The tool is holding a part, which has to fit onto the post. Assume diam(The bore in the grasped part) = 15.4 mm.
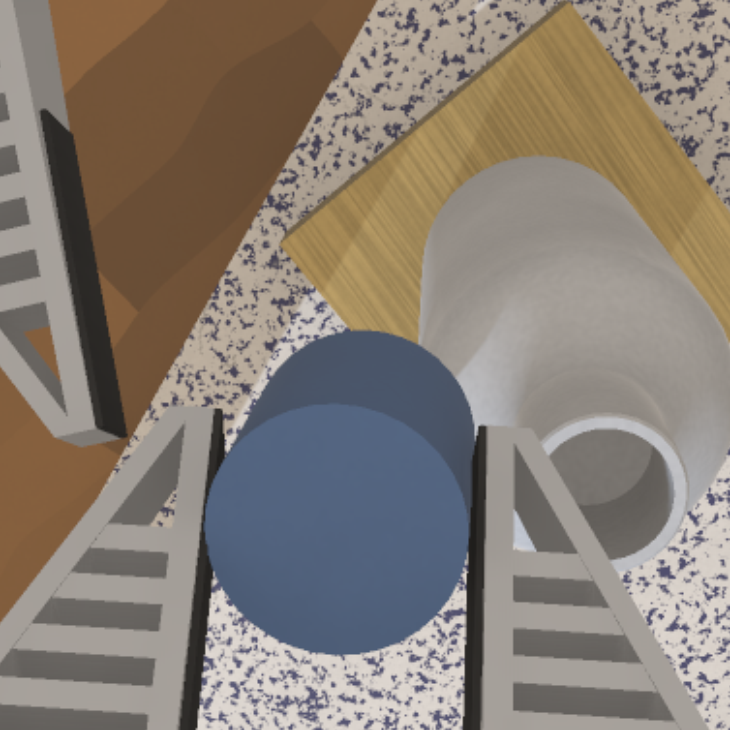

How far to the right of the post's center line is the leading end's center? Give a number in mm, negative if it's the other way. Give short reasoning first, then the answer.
Leading end at (363, 438), post at (604, 495)
Gap along the axis ≈ 4.1 mm
Pushed straight on, it lands at (365, 425)
Its miss has a component of 230.8 px to the left
Scale that way ≈ 11.57 px/mm
Offset = 230.8 / 11.57 = 19.9 mm
=> -19.9
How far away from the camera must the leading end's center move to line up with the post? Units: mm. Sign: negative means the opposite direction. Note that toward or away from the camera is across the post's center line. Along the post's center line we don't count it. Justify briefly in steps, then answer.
Leading end at (363, 438), post at (604, 495)
Gap along the axis ≈ 4.1 mm
Pushed straight on, it lands at (365, 425)
Its miss has a component of 92.3 px nearer to the camera
Scale that way ≈ 11.03 px/mm
Offset = 92.3 / 11.03 = 8.4 mm
=> 8.4
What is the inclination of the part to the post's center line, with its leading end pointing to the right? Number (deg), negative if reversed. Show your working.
Leading end at (363, 438)
20 mm back along its center line: (341, 512)
If it were straight, that would be at (352, 513)
The difference has a component of 10.5 px to the left
At about 13.63 px/mm, that's 10.5 / 13.63 = 0.8 mm
Its tail end leans asin(0.8 / 20) = 2° that way, so its leading end points to the right
=> 2
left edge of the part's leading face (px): (255, 448)
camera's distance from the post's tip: 14.8 cm
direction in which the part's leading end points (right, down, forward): [0.11, -0.31, 0.94]
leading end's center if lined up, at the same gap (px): (608, 510)
